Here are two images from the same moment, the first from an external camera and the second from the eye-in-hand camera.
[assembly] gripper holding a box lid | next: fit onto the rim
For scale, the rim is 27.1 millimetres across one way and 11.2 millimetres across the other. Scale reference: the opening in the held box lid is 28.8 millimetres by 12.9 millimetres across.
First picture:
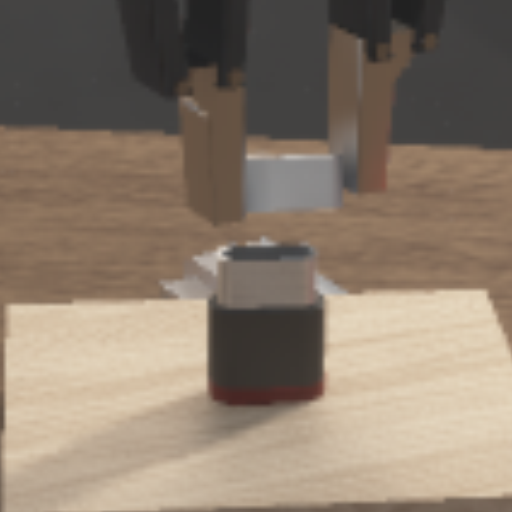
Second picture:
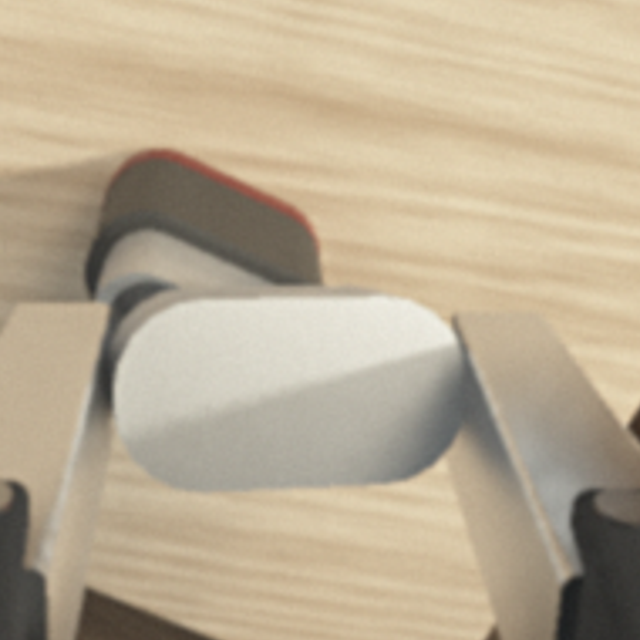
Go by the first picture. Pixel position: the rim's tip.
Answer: (267, 252)
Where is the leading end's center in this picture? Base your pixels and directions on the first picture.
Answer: (284, 209)
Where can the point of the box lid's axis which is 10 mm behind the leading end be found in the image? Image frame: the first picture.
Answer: (283, 172)
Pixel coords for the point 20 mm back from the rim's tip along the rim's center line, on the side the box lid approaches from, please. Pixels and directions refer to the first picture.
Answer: (267, 183)
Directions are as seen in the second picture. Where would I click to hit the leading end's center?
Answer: (268, 371)
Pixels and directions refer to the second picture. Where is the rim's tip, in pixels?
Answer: (205, 348)
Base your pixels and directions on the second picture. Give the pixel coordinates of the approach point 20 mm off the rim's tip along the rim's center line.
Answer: (201, 436)
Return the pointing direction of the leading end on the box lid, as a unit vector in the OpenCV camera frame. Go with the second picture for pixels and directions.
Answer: [-0.18, -0.01, 0.98]
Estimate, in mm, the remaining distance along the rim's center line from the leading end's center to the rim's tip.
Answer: 10.2 mm
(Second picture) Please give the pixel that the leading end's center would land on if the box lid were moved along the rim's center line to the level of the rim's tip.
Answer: (266, 331)
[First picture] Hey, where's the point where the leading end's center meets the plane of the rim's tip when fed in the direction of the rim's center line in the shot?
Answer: (284, 244)
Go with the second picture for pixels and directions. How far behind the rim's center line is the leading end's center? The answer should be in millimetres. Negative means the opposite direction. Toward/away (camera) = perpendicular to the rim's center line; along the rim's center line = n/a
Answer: -2.2
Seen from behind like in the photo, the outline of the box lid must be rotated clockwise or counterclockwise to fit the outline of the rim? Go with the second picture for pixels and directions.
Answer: clockwise
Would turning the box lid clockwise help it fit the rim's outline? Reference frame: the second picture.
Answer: Yes.
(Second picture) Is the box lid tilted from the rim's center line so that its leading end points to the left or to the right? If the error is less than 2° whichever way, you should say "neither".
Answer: left
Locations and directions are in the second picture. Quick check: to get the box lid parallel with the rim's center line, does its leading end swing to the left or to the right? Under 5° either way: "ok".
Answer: right
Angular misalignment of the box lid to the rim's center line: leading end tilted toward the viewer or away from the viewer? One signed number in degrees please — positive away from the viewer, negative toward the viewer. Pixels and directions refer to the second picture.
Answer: 18
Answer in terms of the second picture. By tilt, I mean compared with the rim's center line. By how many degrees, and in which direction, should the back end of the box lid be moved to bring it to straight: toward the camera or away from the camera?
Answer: 18°, away from the camera
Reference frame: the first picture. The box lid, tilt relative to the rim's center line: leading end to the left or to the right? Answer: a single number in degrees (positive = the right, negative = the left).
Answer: 2
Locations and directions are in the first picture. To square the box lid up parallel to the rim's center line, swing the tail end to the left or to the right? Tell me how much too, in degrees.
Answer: 2° right
